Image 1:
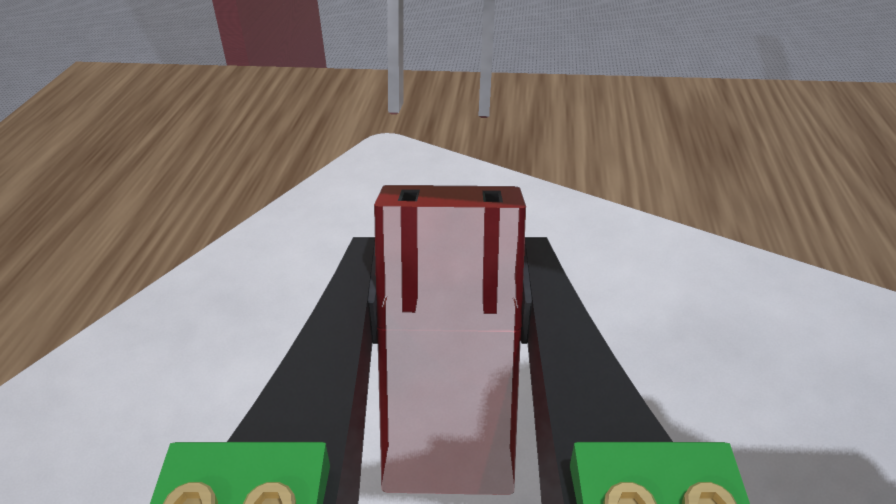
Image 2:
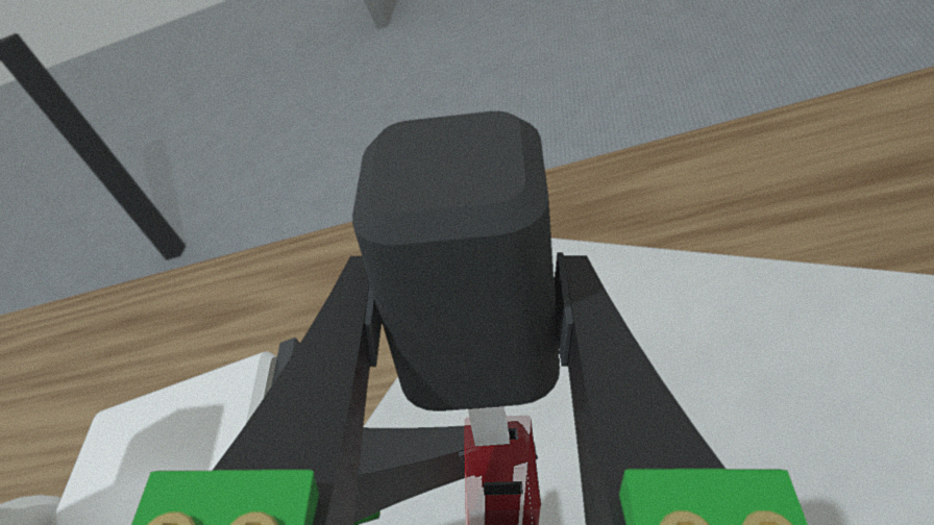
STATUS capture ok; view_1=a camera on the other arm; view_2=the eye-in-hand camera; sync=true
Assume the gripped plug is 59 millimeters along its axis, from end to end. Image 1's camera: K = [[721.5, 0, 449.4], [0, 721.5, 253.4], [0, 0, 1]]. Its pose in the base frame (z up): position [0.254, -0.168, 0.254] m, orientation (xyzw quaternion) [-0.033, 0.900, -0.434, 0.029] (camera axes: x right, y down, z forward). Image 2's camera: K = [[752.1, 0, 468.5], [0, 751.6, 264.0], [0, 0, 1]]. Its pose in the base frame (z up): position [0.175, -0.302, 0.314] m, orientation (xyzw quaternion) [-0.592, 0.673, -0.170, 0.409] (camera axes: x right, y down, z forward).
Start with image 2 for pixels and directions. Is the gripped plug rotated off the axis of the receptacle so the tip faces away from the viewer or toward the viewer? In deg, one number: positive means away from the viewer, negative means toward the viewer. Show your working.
If it were straight, the gripped plug would be seen about 38° from end-on
It's seen about 36° from end-on
Its back end leans 38 - 36 = 2° toward the viewer, so its tip points away from the viewer
Answer: 2
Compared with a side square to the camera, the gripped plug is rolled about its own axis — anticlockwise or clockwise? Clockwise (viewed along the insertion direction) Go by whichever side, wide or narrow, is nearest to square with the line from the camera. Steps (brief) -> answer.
Across its tip, its midline runs from (475, 415) to (508, 412)
Square to the camera, that would run from (475, 417) to (507, 411)
So it's rolled about 7° clockwise
Answer: clockwise
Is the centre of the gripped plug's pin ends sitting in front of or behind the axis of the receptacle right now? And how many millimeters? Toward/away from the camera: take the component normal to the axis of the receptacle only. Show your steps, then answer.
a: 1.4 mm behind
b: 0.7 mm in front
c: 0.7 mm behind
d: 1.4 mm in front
Image 2: tip at (491, 414), receptacle at (500, 460)
Image 1: tip at (440, 111), receptacle at (450, 195)
Let g be the gap along the axis, d the offset away from image 2's camera, and s the offset to the right in image 2
s ≈ -2.2 mm
In image 2 it looks 8.4 mm out along the axis: 0.56 g + 0.83 d + 0.01 s = 8.4
In image 1 it looks 12.1 mm out along the axis: 0.97 g + 0.02 d + 0.23 s = 12.1
Solving: g = 13.0 mm, d = 1.4 mm
Answer: a
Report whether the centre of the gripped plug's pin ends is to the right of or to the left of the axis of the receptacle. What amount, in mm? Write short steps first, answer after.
Tip at (491, 414), receptacle at (500, 460)
Gap along the axis ≈ 12.9 mm
Pushed straight in, it lands at (490, 453)
Its miss has a component of 10.7 px to the left
Scale that way ≈ 4.97 px/mm
Offset = 10.7 / 4.97 = 2.2 mm
Answer: 2.2 mm left
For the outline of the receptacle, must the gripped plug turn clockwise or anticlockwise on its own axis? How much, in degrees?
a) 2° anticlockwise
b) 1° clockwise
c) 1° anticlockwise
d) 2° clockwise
a
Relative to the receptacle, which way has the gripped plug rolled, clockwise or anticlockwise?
clockwise
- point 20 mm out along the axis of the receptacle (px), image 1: (451, 60)
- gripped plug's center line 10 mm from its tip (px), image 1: (441, 40)
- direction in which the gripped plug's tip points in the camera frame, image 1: [-0.03, 0.90, 0.43]
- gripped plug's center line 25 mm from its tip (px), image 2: (476, 325)
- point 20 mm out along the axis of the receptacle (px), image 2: (503, 397)
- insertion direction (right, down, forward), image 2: [0.00, 0.75, 0.66]
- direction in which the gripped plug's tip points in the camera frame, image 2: [0.12, 0.73, 0.67]
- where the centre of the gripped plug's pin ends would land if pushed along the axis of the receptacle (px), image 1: (439, 198)
